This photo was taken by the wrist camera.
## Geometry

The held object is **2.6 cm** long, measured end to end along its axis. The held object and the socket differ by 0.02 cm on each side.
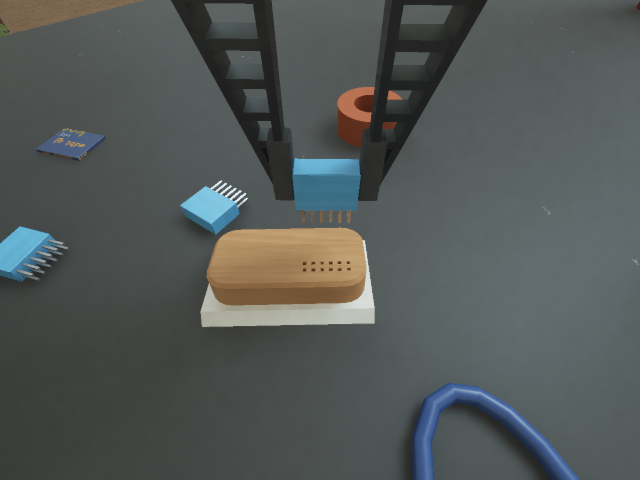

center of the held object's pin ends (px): (326, 218)
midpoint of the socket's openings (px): (326, 266)
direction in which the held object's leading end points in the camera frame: [0.00, 0.60, 0.80]
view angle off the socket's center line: 41 degrees
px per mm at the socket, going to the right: 2.5
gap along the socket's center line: 15.3 mm
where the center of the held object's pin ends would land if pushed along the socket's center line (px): (326, 245)
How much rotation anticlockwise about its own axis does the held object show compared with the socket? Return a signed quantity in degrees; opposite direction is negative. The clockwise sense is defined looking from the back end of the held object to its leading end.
-2
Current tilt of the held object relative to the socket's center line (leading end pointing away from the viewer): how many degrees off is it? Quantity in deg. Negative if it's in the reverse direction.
9
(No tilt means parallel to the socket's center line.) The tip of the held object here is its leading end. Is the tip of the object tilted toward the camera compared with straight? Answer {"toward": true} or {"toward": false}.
{"toward": false}
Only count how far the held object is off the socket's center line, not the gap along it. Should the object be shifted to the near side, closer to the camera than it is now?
Yes
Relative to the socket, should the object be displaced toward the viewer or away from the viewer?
Toward the viewer
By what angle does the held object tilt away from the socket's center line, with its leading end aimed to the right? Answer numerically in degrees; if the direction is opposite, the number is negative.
-1
